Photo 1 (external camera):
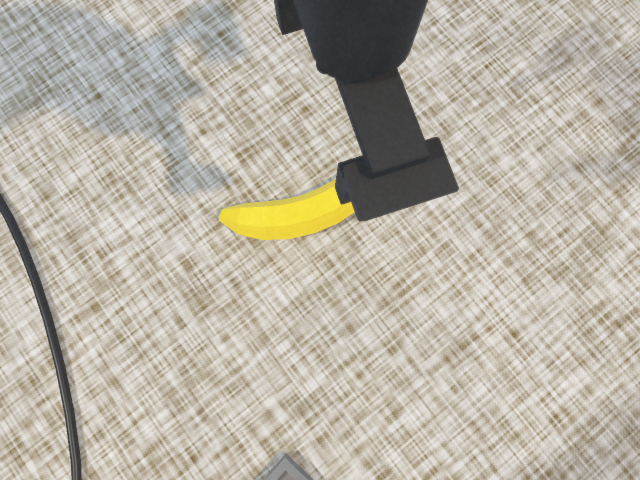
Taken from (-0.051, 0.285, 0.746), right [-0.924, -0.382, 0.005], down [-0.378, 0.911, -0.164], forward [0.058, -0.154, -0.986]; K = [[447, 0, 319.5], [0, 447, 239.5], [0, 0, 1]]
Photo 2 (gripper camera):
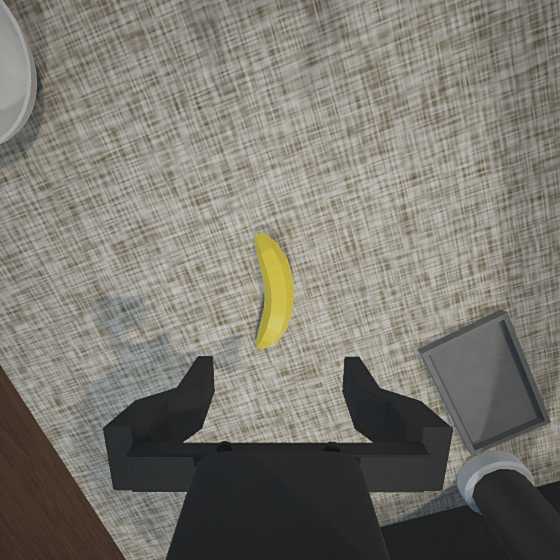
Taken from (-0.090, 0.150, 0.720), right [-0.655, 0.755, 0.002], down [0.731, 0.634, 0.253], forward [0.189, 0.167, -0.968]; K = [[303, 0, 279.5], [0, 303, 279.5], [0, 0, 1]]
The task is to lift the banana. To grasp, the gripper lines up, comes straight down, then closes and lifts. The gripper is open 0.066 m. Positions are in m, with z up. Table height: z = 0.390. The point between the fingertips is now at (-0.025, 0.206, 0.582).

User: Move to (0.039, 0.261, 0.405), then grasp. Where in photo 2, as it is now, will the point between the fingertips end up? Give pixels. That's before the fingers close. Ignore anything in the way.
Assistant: (278, 354)

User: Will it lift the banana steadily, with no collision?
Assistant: No.

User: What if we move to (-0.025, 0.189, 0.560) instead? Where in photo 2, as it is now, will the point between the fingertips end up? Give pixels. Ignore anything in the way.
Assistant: (256, 335)

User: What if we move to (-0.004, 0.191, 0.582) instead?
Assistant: (230, 383)

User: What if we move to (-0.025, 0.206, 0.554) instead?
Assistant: (278, 348)

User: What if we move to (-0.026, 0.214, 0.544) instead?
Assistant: (290, 347)

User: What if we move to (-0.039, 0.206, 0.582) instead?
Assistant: (297, 355)

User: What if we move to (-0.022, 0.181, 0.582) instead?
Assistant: (236, 349)

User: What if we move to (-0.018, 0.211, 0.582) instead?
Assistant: (276, 389)
